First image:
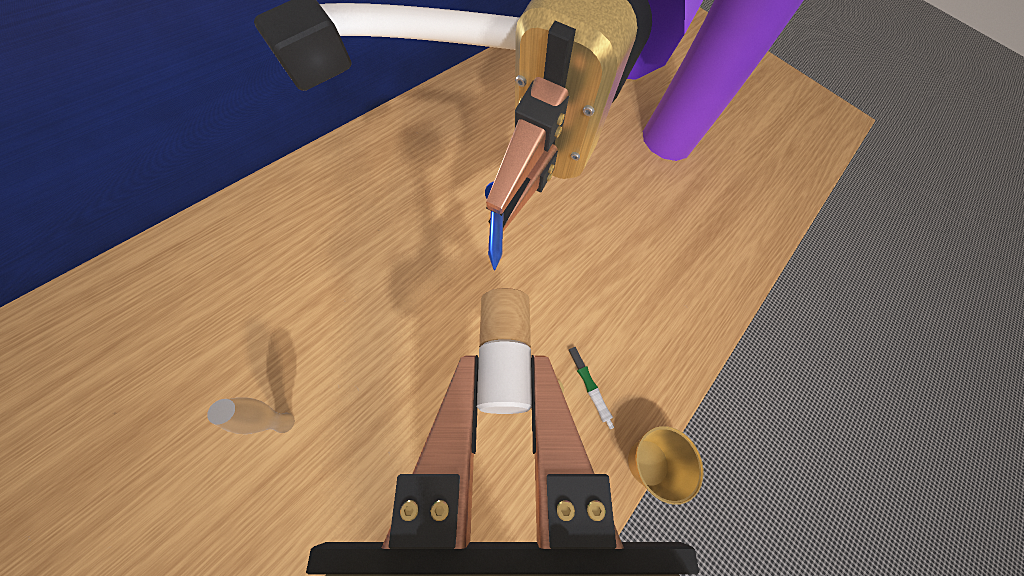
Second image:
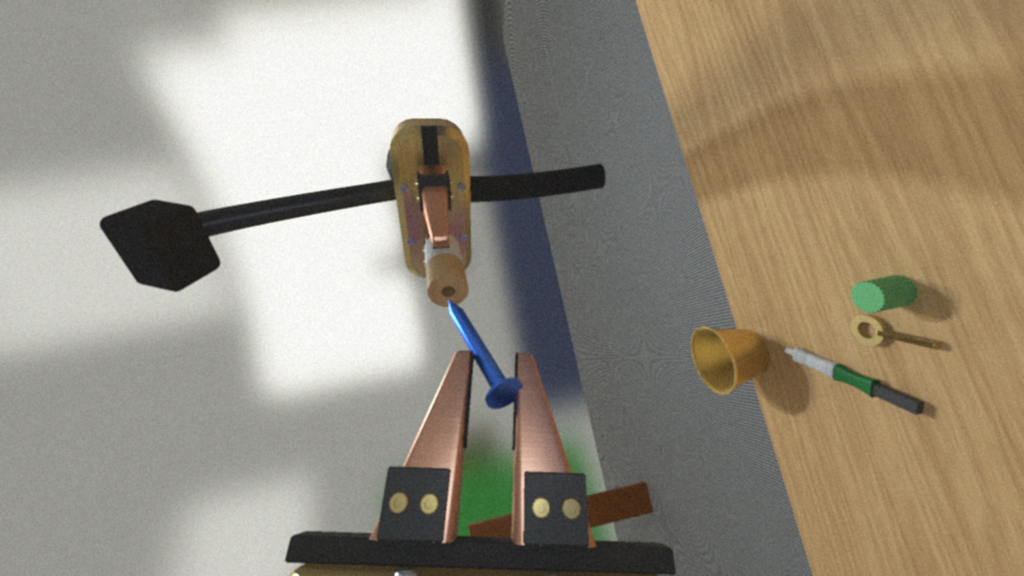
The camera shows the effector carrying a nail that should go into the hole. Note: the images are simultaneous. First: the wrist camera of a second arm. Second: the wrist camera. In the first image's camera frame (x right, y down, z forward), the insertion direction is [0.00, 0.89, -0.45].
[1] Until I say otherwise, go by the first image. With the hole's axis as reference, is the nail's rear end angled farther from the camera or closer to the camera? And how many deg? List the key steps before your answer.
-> Tip at (494, 269)
30 mm back along its center line: (496, 220)
If it were straight, that would be at (496, 207)
The difference has a component of 10.9 px farther from the camera
At about 1.48 px/mm, that's 10.9 / 1.48 = 7.4 mm
Its rear end leans asin(7.4 / 30) = 14° that way, so its tip points closer to the camera
Final answer: farther, 14°
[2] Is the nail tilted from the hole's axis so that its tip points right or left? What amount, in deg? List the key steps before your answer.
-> Tip at (494, 269)
30 mm back along its center line: (496, 220)
If it were straight, that would be at (496, 207)
The difference has a component of 0.8 px right
At about 2.34 px/mm, that's 0.8 / 2.34 = 0.3 mm
Its rear end leans asin(0.3 / 30) = 1° that way, so its tip points left
Final answer: left, 1°
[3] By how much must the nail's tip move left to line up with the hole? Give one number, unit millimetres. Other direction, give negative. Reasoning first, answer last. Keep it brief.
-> Tip at (494, 269), hole at (505, 298)
Gap along the axis ≈ 12.1 mm
Pushed straight in, it lands at (493, 298)
Its miss has a component of 11.7 px left
Scale that way ≈ 2.72 px/mm
Offset = 11.7 / 2.72 = 4.3 mm
Final answer: -4.3
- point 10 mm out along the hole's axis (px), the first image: (505, 274)
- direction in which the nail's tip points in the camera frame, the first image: [0.00, 0.75, -0.66]
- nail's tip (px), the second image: (449, 300)
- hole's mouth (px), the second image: (448, 291)
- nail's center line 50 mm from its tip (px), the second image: (504, 392)
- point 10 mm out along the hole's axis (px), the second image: (450, 305)
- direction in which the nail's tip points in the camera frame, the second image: [-0.46, -0.54, 0.71]
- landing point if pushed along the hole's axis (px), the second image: (447, 283)
